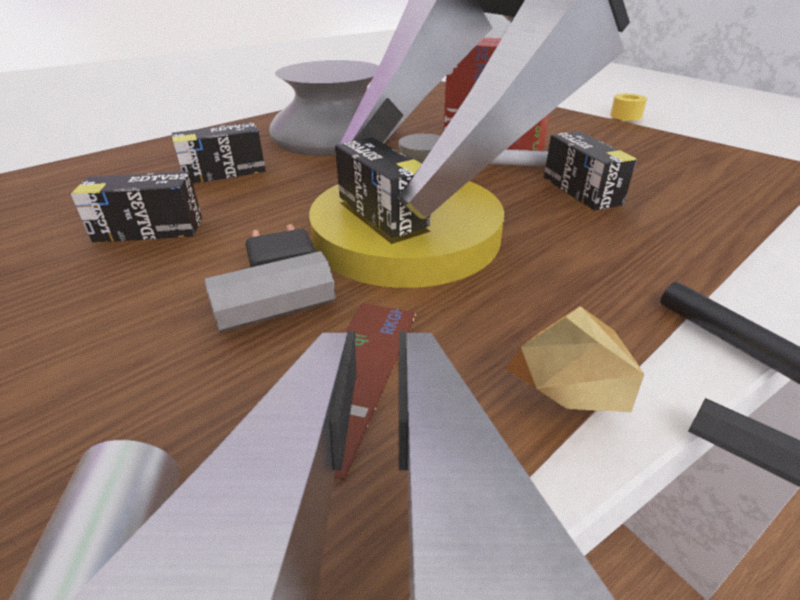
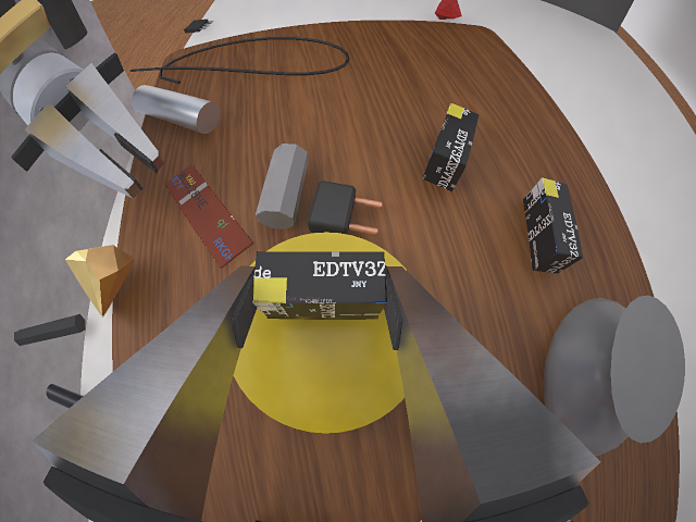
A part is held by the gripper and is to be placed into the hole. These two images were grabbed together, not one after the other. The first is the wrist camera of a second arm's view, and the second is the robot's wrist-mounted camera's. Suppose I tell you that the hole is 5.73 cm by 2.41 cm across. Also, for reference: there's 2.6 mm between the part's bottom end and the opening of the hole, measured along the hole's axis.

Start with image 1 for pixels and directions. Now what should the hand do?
It's lined up and straight, so slide it straight in.
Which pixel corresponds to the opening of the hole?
[382, 216]
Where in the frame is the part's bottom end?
[382, 212]
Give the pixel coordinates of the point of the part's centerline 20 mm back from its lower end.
[381, 176]
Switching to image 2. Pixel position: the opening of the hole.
[322, 296]
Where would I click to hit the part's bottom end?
[322, 295]
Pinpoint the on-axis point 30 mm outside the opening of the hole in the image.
[319, 279]
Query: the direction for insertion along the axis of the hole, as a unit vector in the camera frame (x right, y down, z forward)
[0.00, 0.41, 0.91]
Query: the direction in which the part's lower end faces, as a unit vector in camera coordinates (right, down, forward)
[0.00, 0.41, 0.91]
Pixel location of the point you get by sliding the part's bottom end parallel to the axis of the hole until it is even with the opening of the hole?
[322, 296]
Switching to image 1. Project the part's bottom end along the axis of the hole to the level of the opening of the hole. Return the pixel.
[382, 216]
